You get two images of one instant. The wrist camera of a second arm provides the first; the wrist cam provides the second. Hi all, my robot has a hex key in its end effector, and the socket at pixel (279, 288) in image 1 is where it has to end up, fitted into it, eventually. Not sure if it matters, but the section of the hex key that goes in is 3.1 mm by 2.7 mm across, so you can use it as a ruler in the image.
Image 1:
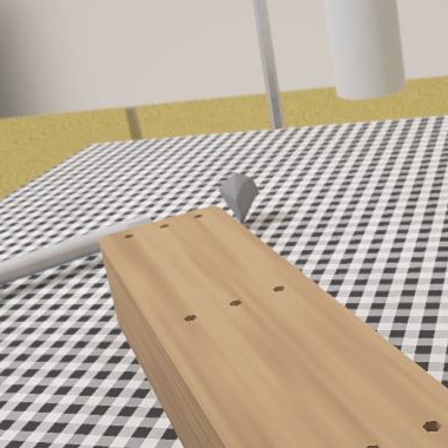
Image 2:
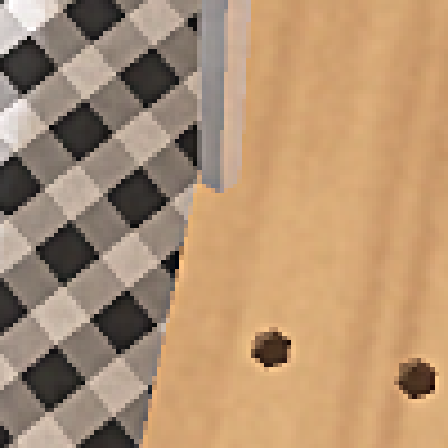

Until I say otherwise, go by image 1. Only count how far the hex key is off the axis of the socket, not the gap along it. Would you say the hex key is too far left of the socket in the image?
No
